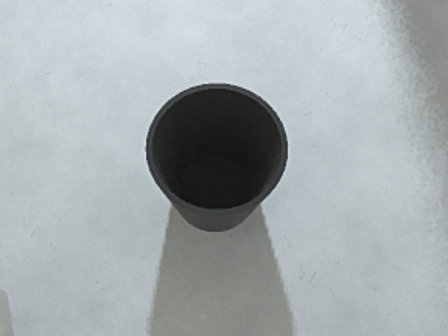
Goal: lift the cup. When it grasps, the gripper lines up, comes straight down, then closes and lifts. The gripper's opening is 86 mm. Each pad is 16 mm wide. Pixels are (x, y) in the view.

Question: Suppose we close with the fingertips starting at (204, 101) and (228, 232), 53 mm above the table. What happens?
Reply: It's held firmly, and lifts cleanly.
